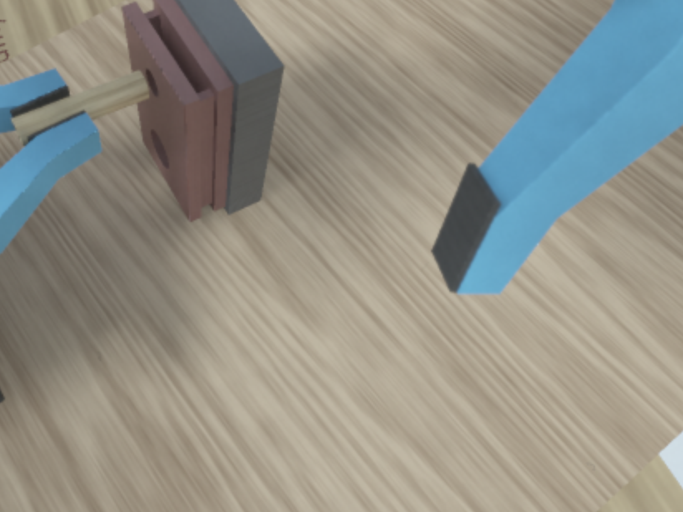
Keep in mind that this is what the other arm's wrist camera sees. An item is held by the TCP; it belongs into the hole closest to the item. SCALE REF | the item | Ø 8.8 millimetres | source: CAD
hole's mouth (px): (152, 83)
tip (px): (143, 84)
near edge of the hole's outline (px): (155, 81)
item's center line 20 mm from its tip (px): (84, 107)
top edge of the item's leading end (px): (138, 70)
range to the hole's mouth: 19.0 cm
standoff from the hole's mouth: 3.6 mm
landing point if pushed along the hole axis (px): (153, 80)
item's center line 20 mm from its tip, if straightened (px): (84, 107)
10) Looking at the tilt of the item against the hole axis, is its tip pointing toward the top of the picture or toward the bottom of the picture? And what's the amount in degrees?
down, 0.6 degrees
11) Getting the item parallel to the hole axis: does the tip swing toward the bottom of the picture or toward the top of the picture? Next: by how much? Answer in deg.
up, 0.6 degrees
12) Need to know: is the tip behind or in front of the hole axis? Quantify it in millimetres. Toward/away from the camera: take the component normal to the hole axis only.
Can't tell exactly from this view: somewhere between 5.0 mm in front and 5.0 mm behind. I'd look again from closer, or from another side.
